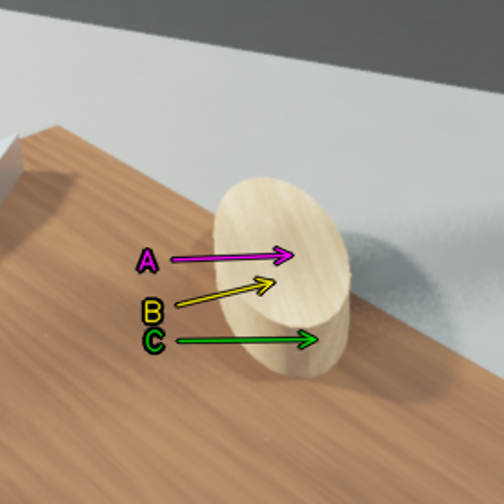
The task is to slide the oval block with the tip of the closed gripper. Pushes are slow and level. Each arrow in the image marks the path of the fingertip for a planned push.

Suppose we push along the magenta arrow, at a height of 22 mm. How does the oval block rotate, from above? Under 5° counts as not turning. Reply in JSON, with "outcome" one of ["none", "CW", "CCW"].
{"outcome": "none"}
